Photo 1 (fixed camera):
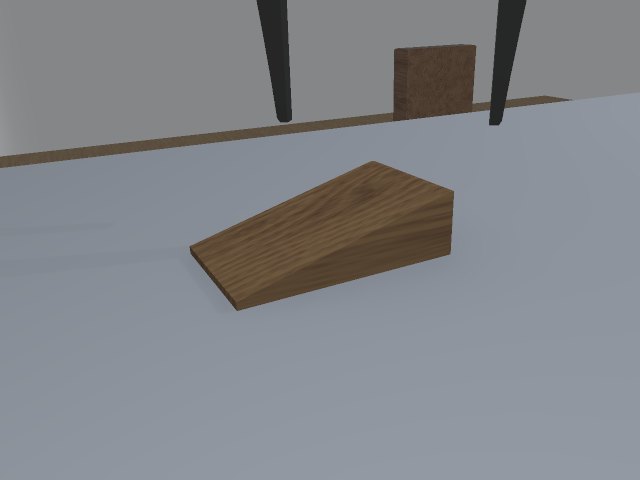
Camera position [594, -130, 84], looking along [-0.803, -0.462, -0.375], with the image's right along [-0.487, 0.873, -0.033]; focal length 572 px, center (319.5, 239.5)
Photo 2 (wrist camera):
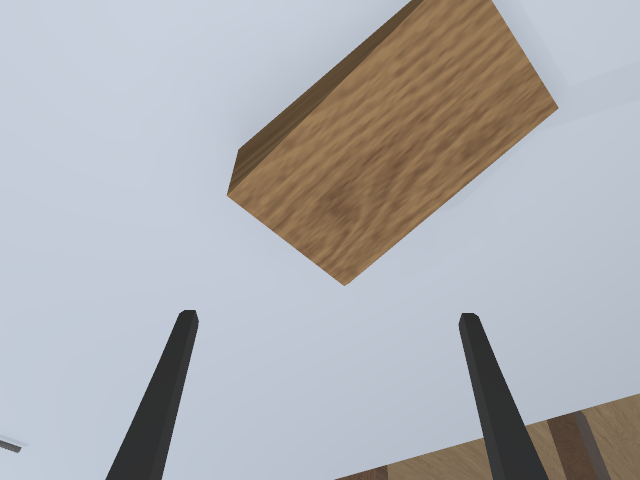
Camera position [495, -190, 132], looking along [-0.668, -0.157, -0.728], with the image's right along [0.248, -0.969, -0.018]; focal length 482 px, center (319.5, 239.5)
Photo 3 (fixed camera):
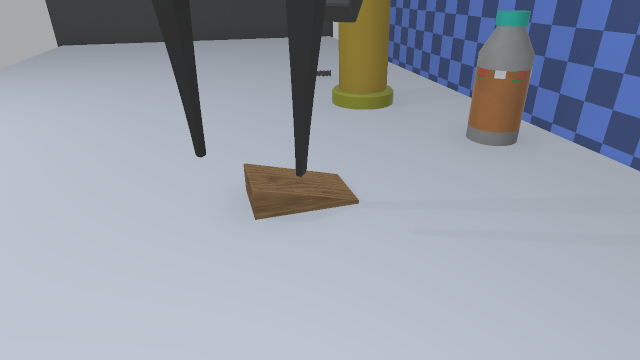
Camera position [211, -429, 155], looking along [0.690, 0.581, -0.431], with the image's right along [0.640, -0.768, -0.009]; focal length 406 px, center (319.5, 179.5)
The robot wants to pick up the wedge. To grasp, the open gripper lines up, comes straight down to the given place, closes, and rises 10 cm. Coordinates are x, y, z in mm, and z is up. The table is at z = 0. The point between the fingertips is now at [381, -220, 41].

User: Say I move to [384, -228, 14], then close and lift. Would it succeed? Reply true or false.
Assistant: false

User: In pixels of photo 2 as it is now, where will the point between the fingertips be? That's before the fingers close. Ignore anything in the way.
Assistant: [353, 252]

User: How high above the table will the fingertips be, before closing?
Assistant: 14 mm

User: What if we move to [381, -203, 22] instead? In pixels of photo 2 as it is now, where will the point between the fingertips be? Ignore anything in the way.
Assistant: [278, 261]

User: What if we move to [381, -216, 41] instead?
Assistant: [315, 314]
